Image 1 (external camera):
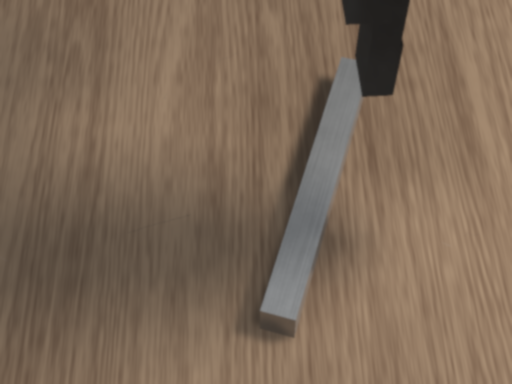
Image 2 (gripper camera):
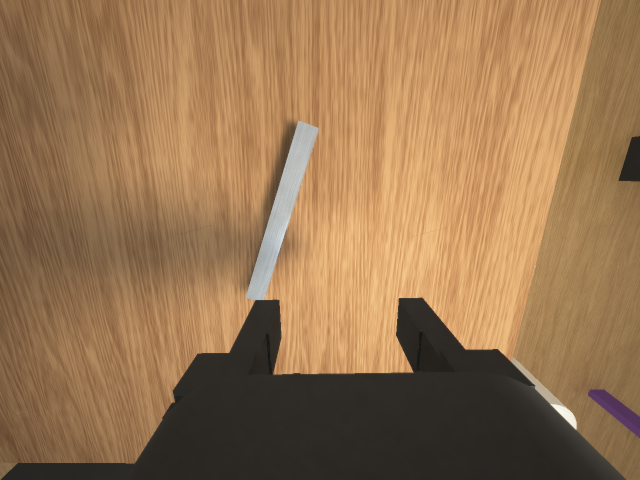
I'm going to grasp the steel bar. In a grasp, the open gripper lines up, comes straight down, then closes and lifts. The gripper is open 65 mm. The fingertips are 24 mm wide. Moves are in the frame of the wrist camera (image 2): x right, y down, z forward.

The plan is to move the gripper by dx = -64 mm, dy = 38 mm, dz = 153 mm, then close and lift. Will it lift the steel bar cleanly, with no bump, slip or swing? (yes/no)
no

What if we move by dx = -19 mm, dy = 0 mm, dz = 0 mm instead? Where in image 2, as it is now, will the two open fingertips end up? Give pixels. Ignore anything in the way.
(246, 318) and (363, 317)

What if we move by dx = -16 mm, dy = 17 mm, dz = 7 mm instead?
(254, 344) and (365, 343)

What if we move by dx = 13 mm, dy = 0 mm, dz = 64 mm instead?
(309, 294) and (389, 292)

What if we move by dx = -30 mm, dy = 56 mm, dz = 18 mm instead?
(237, 398) and (340, 396)
